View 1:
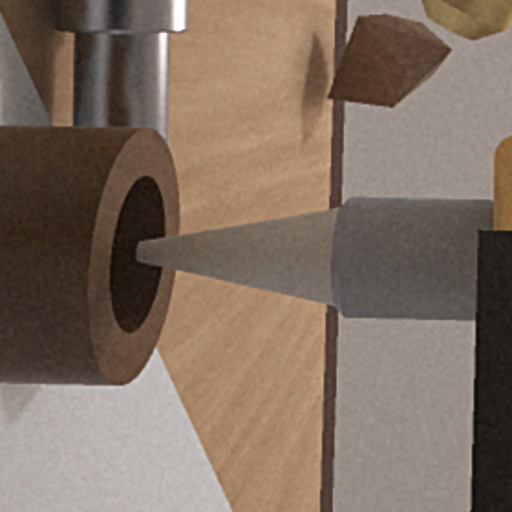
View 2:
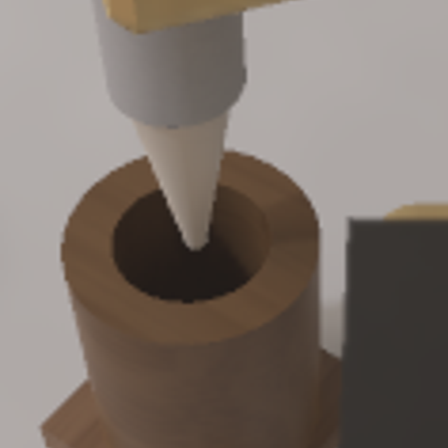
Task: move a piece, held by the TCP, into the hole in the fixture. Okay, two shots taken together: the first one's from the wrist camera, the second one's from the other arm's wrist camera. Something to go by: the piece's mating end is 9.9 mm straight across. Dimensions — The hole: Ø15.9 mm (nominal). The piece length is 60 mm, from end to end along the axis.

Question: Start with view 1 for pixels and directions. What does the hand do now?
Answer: It's lined up and straight, so slide it straight in.
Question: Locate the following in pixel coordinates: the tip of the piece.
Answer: [139, 251]
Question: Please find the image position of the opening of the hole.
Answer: [139, 252]
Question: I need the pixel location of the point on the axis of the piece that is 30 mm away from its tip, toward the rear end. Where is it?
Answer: [428, 258]
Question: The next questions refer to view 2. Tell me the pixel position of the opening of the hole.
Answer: [191, 239]
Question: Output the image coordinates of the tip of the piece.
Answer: [196, 241]
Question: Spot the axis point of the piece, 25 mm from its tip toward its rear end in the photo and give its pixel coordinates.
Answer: [173, 50]
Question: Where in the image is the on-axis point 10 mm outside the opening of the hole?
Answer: [183, 170]
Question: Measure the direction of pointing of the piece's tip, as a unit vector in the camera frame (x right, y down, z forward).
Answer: [0.00, 0.63, 0.78]
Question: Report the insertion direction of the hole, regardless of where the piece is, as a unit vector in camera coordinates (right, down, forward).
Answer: [-0.01, 0.62, 0.78]
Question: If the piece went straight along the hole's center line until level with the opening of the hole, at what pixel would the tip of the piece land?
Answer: [196, 242]
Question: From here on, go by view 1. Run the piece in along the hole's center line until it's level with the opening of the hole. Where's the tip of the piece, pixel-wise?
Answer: [138, 251]
